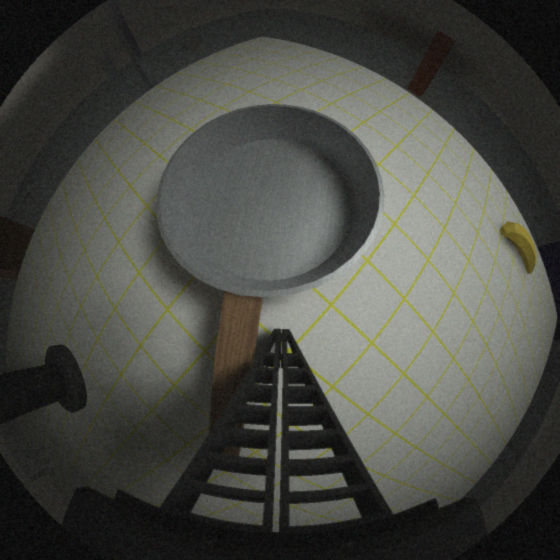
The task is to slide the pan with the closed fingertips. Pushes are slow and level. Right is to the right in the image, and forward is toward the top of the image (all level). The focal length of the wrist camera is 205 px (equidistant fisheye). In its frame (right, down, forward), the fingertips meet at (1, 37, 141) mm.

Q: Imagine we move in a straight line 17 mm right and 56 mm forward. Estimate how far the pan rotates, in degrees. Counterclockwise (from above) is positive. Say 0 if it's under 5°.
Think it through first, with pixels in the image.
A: The push goes from (281, 332) to (304, 254).
In the image, it goes mostly up.
The center of mass is at (266, 201).
The push's line passes right of the center of mass.
Pushing up, right of the center of mass, turns it counterclockwise.
Answer: 10
